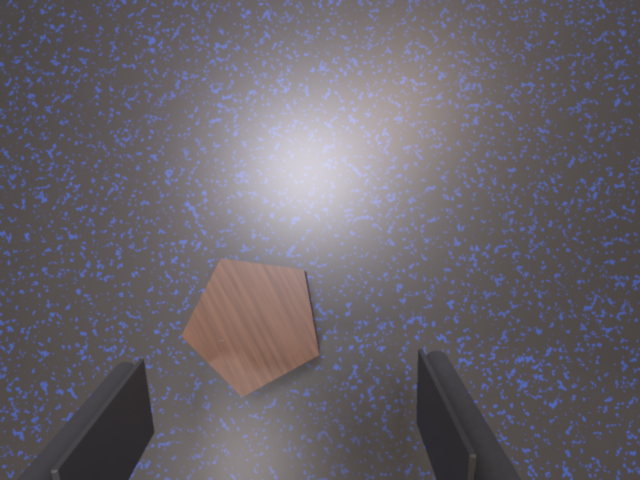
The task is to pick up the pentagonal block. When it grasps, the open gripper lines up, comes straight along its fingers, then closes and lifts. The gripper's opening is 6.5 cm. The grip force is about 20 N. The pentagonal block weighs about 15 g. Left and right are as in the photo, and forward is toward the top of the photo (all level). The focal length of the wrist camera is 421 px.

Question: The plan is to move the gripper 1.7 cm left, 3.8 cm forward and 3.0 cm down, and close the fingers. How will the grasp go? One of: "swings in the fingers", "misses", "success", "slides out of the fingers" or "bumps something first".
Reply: success

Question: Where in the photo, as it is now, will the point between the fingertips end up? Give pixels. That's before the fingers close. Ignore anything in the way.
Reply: [241, 247]
